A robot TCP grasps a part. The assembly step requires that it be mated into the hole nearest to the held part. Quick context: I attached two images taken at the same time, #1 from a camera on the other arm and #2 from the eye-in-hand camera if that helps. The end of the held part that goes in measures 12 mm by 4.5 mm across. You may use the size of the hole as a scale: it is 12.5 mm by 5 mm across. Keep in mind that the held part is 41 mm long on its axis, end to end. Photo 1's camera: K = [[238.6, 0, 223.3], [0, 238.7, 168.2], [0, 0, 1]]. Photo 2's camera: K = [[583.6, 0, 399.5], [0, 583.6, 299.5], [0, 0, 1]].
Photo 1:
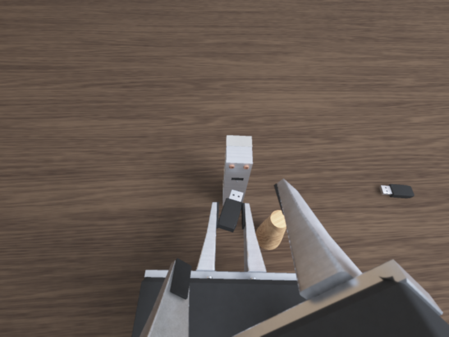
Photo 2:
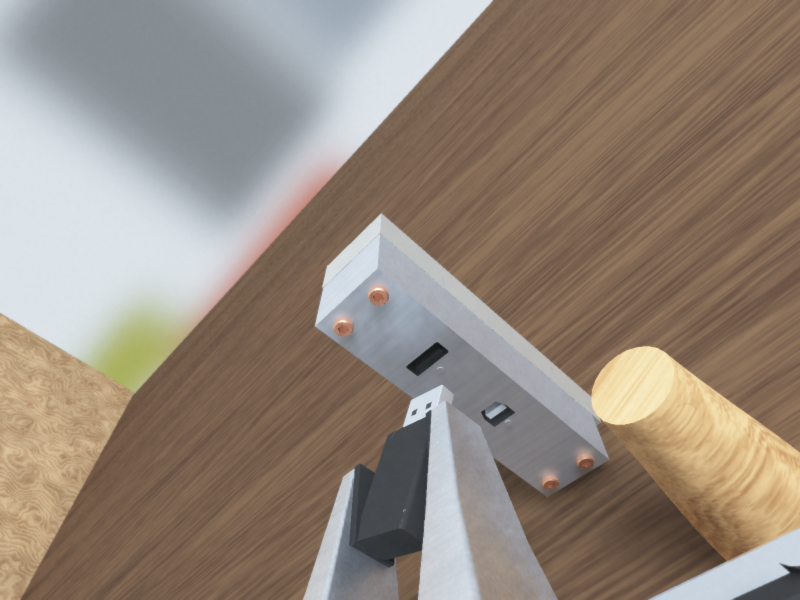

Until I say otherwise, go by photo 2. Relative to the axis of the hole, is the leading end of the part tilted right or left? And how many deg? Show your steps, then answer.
Leading end at [432, 397]
30 mm back along its center line: [404, 499]
If it were straight, that would be at [438, 491]
The difference has a component of 34.8 px left
At about 4.57 px/mm, that's 34.8 / 4.57 = 7.6 mm
Its rear end leans asin(7.6 / 30) = 15° that way, so its leading end points right
Final answer: right, 15 degrees
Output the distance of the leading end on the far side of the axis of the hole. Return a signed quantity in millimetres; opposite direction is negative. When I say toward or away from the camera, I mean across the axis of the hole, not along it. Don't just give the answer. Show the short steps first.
Photo 2: leading end at [432, 397], hole at [427, 359]
Photo 1: leading end at [237, 192], hole at [237, 179]
Let g be the gap along the axis, d the offset away from photo 2's camera, and s the offset to the right in photo 2
s ≈ 0.8 mm
In photo 2 it looks 9.8 mm out along the axis: 0.62 g + 0.78 d = 9.8
In photo 1 it looks 13.3 mm out along the axis: 0.87 g + 0.34 d + 0.37 s = 13.3
Solving: g = 14.6 mm, d = 1.0 mm
Final answer: +1.0
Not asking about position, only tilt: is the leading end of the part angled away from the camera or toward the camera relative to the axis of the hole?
toward
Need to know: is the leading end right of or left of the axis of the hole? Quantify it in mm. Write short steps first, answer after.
Leading end at [432, 397], hole at [427, 359]
Gap along the axis ≈ 14.7 mm
Pushed straight in, it lands at [430, 361]
Its miss has a component of 2.7 px right
Scale that way ≈ 3.57 px/mm
Offset = 2.7 / 3.57 = 0.8 mm
Final answer: right, 0.8 mm
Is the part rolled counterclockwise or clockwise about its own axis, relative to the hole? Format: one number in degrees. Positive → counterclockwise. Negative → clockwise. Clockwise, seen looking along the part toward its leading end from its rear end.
0
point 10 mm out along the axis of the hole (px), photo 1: [237, 187]
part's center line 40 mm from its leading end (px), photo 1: [225, 227]
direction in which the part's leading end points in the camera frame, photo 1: [0.30, -0.76, 0.58]
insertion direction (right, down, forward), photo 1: [0.02, -0.84, 0.54]
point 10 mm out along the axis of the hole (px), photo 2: [428, 382]
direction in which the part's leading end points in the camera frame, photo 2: [0.25, -0.64, 0.73]
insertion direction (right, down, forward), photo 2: [0.00, -0.54, 0.84]
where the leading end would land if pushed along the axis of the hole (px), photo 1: [237, 179]
